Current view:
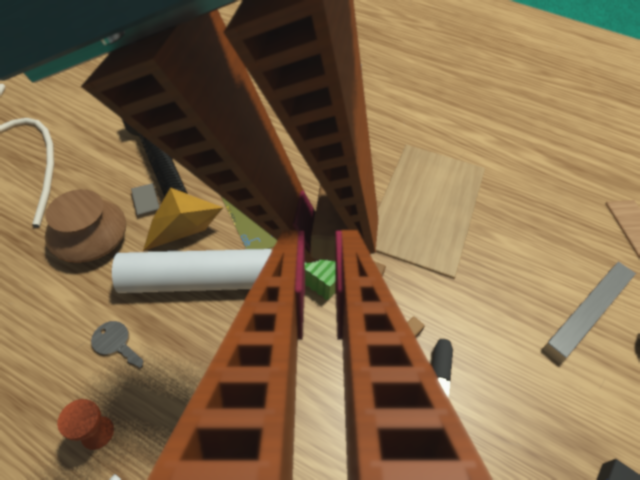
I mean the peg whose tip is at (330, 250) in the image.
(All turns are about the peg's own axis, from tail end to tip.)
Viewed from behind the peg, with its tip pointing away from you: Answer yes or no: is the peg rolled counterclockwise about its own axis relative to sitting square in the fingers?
yes
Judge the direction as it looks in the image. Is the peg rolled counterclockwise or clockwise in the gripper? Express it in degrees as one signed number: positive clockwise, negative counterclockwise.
26
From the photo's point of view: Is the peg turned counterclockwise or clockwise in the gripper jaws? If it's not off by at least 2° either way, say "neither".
clockwise
